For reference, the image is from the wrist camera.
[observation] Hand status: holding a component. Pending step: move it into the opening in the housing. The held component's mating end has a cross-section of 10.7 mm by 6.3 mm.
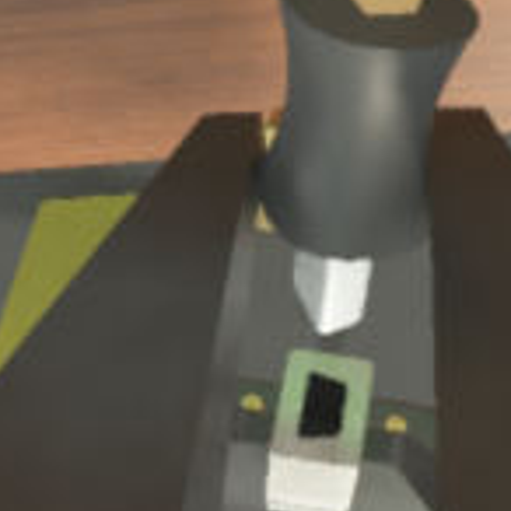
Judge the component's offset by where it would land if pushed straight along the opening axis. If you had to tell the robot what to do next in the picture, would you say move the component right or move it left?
I'd say move it right.

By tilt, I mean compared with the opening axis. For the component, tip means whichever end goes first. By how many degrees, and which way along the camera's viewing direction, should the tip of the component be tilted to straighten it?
18.0° away from the camera

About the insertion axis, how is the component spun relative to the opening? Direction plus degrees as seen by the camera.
CCW 27.8°

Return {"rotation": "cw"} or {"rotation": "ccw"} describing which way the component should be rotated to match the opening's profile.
{"rotation": "cw"}
